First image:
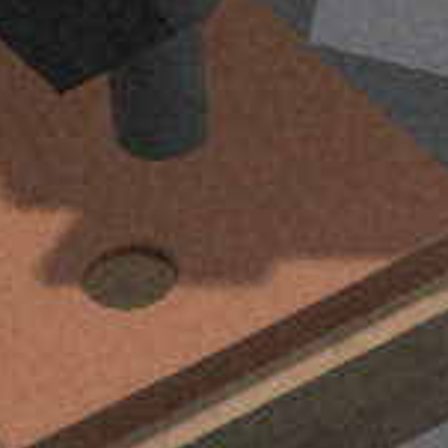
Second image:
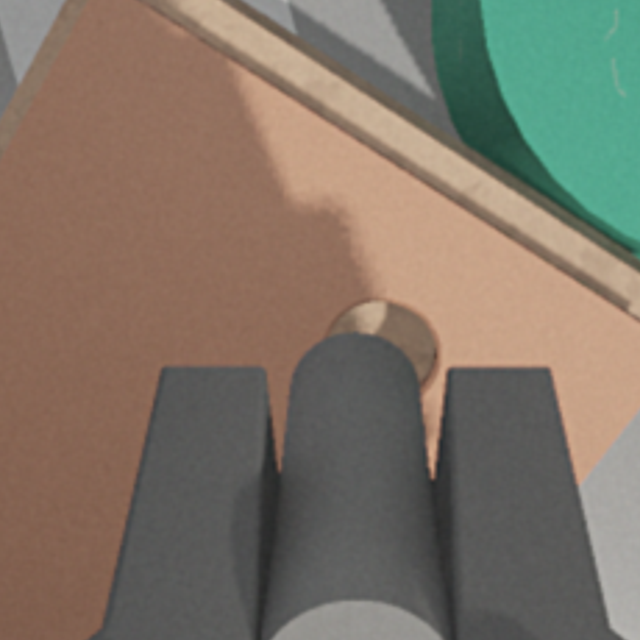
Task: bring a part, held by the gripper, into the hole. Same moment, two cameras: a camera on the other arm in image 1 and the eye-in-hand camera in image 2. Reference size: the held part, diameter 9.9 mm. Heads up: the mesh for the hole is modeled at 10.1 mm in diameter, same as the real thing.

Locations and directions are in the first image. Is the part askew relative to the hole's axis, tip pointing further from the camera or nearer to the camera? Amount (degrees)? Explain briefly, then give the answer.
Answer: If it were straight, the part would be seen about 49° from end-on
It's seen about 49° from end-on
Its rear end leans 49 - 49 = 0°
So: 0 degrees
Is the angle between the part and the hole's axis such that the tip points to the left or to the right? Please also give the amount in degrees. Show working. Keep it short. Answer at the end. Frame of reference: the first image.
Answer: Tip at (162, 128)
10 mm back along its center line: (154, 53)
If it were straight, that would be at (154, 53)
The difference has a component of 0.0 px to the right
At about 9.93 px/mm, that's 0.0 / 9.93 = 0.0 mm
Its rear end leans asin(0.0 / 10) = 0° that way
So: 0 degrees
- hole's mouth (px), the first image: (129, 273)
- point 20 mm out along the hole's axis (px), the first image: (112, 132)
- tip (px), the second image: (354, 393)
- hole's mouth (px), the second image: (380, 356)
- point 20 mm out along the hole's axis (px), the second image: (385, 447)
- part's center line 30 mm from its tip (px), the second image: (356, 599)
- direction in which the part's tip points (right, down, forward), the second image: [0.00, -0.37, 0.93]
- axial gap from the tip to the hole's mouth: 20.1 mm
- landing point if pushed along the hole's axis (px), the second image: (355, 308)
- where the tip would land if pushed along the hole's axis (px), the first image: (176, 270)
